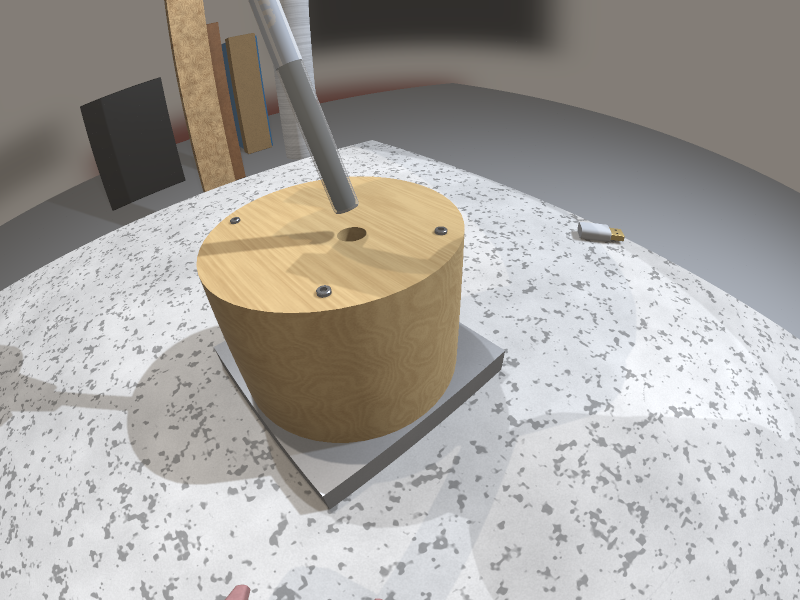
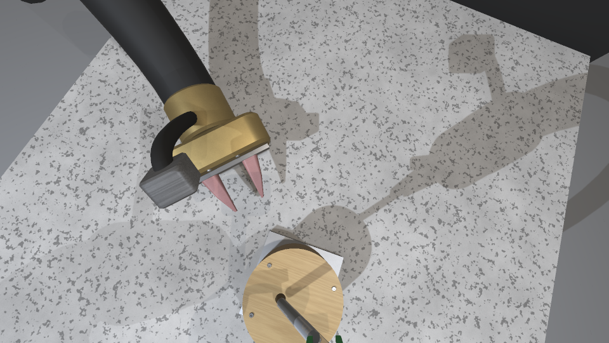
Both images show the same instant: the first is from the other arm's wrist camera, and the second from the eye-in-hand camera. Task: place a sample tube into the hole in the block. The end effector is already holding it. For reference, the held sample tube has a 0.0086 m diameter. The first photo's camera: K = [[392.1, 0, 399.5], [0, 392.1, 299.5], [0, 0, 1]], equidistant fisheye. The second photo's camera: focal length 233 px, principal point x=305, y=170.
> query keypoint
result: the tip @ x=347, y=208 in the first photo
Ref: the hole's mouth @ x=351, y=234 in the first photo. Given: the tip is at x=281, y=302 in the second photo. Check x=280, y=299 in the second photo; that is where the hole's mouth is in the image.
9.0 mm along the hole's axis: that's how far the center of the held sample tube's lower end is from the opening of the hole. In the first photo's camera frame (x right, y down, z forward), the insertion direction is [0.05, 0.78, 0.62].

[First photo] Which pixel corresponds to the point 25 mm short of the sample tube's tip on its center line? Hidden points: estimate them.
x=318, y=137

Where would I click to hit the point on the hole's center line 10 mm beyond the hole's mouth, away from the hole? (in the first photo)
x=348, y=207

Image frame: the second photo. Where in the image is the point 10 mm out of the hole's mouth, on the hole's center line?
x=280, y=302

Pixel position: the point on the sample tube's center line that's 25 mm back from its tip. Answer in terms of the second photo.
x=289, y=311

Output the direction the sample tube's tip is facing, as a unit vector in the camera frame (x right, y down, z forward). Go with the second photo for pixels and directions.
[-0.36, 0.22, 0.90]

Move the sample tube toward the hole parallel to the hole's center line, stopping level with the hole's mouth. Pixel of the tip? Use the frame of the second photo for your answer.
x=281, y=299

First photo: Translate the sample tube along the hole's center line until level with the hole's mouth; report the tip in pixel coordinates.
x=350, y=233

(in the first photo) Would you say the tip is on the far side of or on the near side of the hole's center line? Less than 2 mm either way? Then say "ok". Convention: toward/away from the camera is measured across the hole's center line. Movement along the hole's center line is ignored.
ok

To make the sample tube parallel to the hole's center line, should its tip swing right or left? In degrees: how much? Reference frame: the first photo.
14.6° left

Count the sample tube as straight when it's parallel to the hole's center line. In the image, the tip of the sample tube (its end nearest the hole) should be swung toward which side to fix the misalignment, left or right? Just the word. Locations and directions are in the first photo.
left

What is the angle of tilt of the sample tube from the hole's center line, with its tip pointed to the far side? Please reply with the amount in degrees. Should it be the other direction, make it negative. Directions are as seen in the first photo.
-10.6

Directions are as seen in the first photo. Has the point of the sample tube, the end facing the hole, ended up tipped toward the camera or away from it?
Toward the camera

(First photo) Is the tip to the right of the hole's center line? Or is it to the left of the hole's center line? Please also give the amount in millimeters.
0.5 mm left
